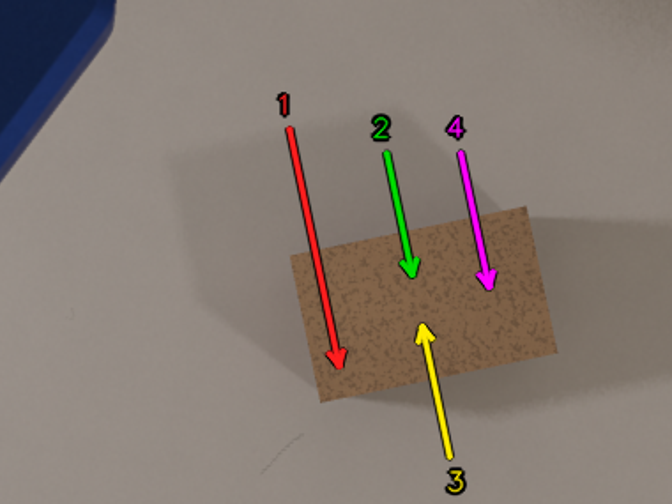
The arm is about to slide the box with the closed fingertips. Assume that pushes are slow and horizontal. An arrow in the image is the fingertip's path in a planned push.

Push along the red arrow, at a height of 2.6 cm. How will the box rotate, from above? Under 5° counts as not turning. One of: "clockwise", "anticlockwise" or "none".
anticlockwise
